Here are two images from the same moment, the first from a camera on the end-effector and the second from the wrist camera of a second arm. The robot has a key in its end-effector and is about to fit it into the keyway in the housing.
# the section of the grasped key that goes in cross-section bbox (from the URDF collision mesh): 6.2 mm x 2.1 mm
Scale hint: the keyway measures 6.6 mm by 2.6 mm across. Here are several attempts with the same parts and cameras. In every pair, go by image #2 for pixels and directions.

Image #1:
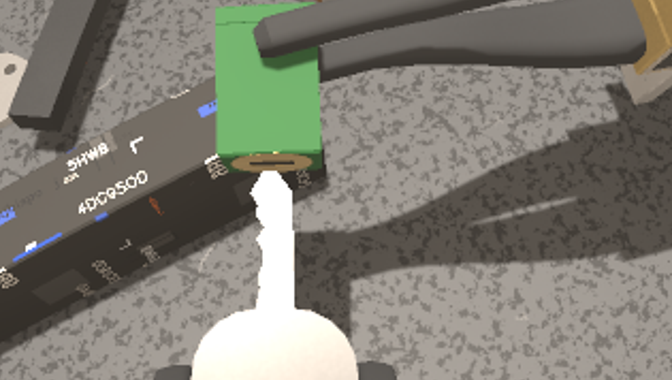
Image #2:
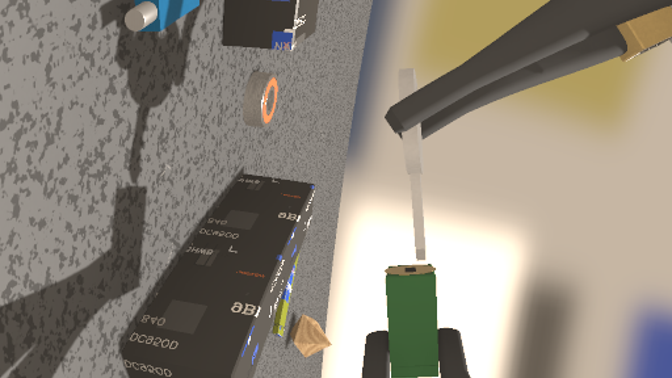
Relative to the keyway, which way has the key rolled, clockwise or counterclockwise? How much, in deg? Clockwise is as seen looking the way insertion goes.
clockwise, 4°
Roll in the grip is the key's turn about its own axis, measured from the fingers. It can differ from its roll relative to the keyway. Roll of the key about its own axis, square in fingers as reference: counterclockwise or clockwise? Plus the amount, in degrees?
0°
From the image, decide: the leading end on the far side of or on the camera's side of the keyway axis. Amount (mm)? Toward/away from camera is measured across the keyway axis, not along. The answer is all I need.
far side, 0.2 mm
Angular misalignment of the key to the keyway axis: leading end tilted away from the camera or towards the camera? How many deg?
0°
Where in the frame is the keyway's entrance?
(410, 269)

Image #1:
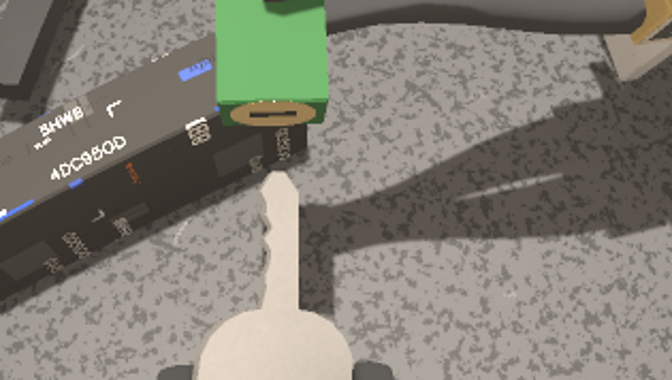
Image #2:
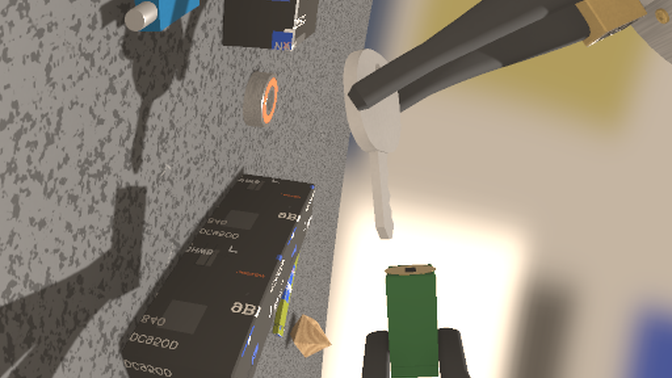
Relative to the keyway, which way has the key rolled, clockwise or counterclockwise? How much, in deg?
clockwise, 20°
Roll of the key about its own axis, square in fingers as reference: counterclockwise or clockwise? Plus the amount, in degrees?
clockwise, 20°
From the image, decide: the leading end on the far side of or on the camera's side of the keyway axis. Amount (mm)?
camera's side, 0.2 mm
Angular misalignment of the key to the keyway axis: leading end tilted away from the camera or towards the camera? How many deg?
towards, 2°
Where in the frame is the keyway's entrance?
(410, 269)

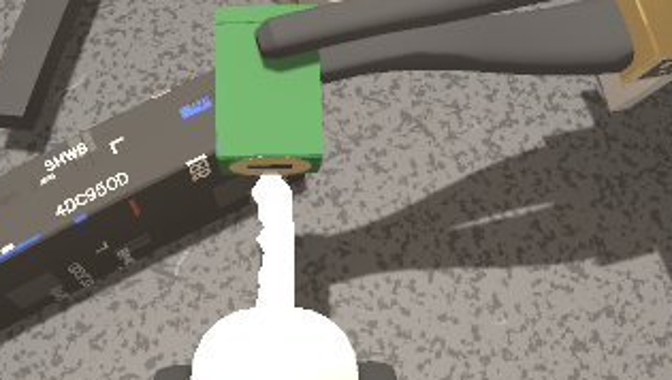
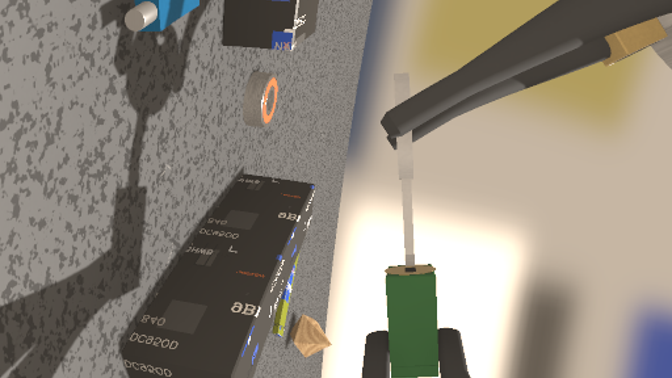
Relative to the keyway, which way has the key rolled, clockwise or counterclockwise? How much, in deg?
0°
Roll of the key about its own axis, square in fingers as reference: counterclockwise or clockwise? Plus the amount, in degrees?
0°
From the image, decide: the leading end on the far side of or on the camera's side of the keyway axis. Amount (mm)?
0.0 mm
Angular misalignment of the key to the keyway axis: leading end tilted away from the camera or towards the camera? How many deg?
0°
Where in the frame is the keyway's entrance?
(410, 269)

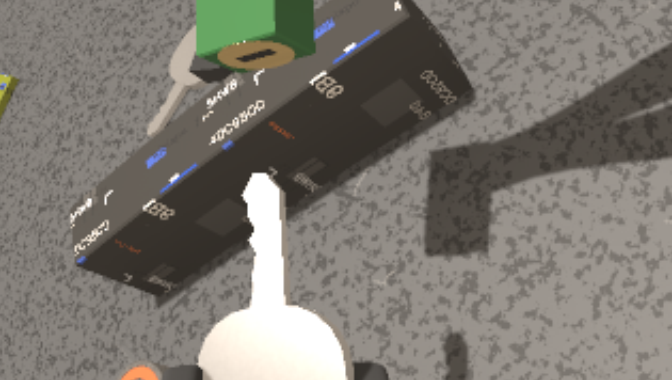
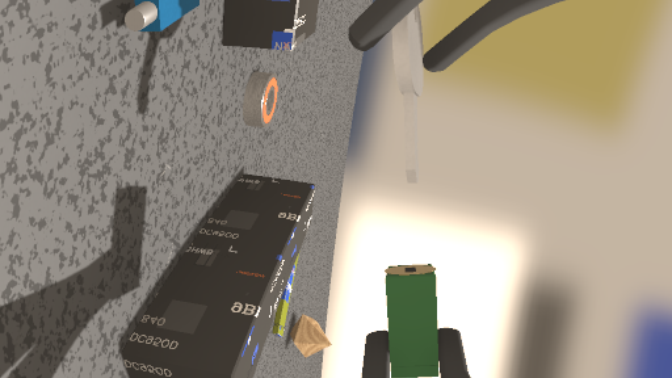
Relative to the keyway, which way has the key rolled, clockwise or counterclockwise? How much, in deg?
clockwise, 9°
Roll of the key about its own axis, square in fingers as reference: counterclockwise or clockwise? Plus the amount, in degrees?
counterclockwise, 26°
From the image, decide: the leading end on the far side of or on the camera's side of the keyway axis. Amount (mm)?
camera's side, 1.5 mm
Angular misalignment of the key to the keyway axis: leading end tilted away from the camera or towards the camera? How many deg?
away, 3°
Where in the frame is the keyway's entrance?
(410, 269)

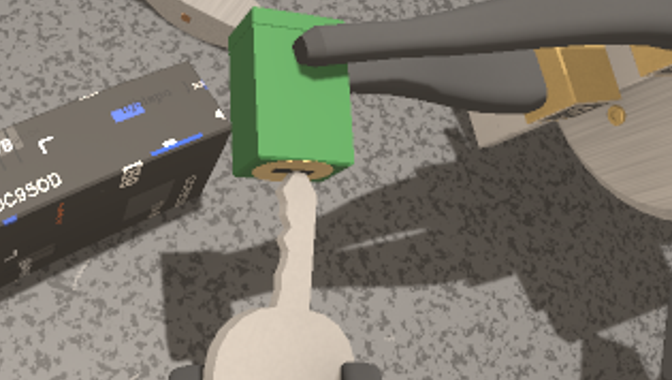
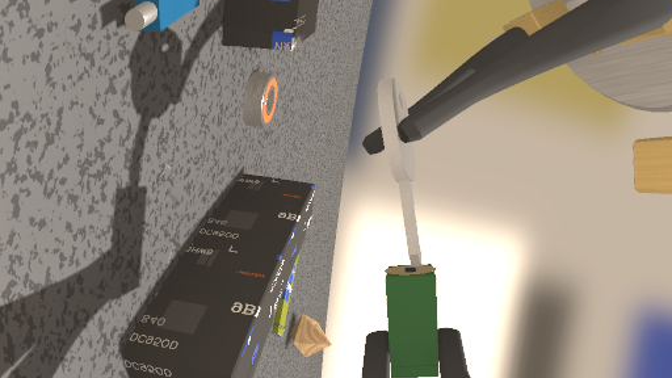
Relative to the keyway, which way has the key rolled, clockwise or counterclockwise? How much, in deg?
clockwise, 9°
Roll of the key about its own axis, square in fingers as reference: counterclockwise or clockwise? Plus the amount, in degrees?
clockwise, 31°
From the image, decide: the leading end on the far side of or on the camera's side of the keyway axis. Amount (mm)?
far side, 0.1 mm
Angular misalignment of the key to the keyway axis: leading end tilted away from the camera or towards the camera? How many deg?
towards, 5°
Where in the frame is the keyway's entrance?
(410, 269)

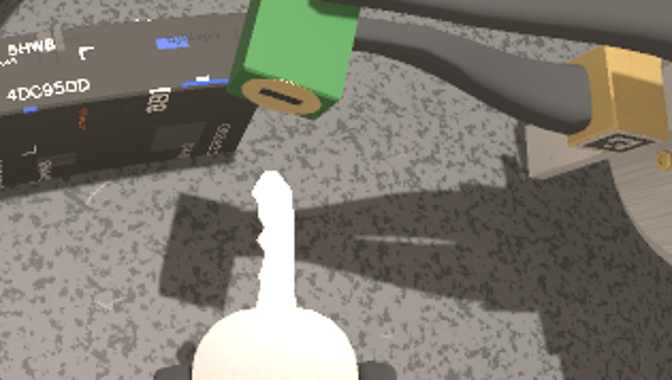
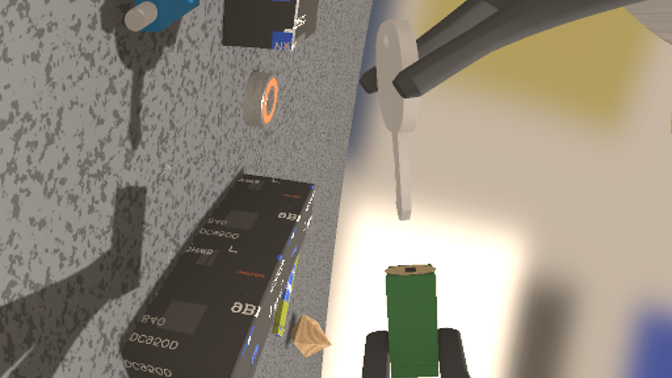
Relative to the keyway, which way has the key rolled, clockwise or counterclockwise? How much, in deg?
counterclockwise, 14°
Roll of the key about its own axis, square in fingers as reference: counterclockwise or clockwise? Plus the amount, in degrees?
clockwise, 3°
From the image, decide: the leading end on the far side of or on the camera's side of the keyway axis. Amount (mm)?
camera's side, 1.3 mm
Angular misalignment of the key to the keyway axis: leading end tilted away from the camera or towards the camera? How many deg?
away, 15°
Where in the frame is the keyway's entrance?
(410, 269)
